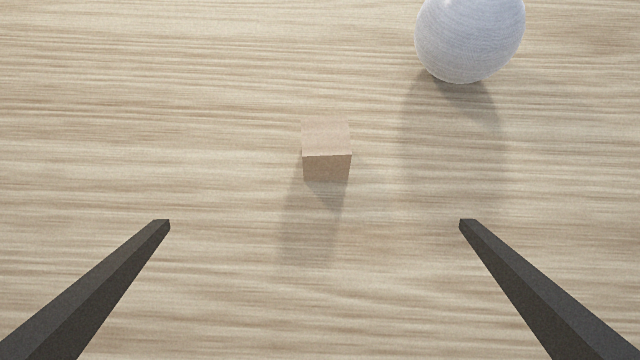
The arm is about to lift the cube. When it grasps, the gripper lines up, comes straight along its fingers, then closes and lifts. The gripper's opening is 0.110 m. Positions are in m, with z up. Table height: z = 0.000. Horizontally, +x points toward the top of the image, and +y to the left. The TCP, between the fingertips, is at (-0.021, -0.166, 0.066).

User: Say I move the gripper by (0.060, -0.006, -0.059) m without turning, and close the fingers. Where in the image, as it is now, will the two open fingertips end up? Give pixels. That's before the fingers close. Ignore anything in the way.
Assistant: (236, 170) and (415, 170)

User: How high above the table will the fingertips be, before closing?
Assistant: 0.007 m

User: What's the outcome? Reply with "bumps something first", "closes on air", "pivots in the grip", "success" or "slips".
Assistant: success
